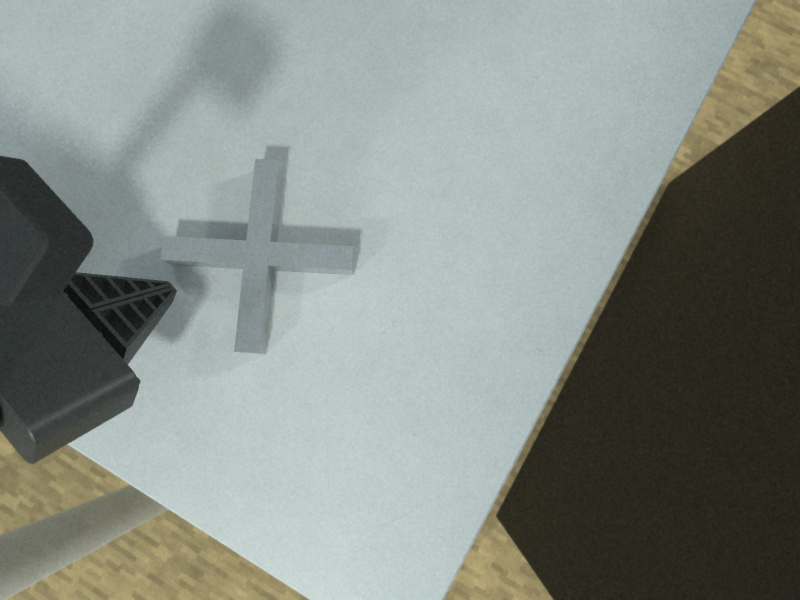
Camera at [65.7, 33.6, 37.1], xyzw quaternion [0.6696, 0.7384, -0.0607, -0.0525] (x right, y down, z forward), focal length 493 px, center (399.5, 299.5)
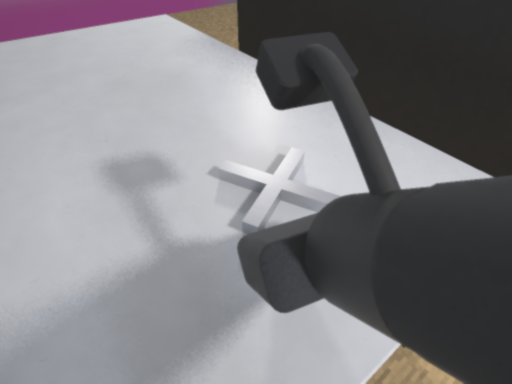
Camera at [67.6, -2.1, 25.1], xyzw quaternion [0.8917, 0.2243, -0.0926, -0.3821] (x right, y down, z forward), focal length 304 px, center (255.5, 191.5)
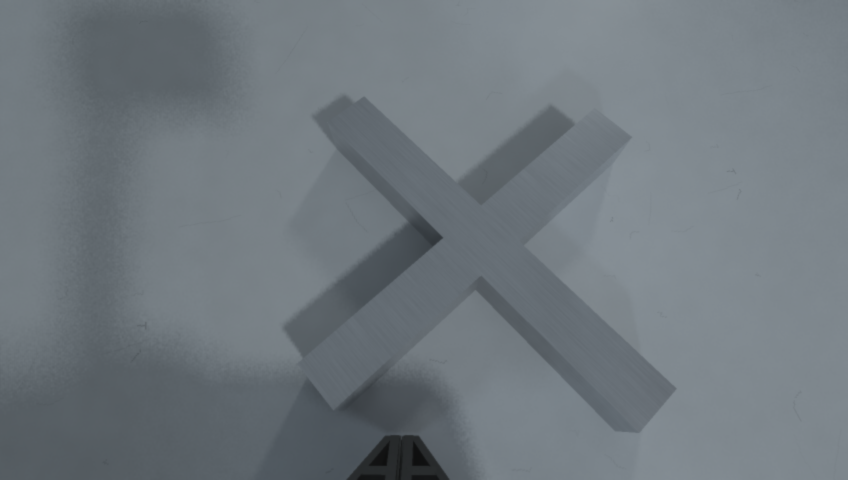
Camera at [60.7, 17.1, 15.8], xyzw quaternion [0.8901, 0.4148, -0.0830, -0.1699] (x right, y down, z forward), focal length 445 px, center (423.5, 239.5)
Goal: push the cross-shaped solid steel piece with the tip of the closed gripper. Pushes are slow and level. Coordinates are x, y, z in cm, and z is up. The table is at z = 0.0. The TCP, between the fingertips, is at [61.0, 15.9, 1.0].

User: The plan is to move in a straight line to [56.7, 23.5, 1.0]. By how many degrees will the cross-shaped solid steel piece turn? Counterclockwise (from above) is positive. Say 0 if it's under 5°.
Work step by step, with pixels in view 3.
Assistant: The push goes from [402, 452] to [490, 207].
In view 3, it goes mostly up.
The center of mass is at [478, 248].
The push's line passes through the center of mass.
Pushing up, through the center of mass, slides it with almost no turn.
Answer: 0

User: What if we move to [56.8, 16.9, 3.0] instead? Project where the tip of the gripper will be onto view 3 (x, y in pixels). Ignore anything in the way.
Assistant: [336, 311]

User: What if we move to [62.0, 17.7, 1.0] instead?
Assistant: [470, 439]

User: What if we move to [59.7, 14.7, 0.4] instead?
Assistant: [350, 442]

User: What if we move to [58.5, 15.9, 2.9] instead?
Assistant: [342, 381]
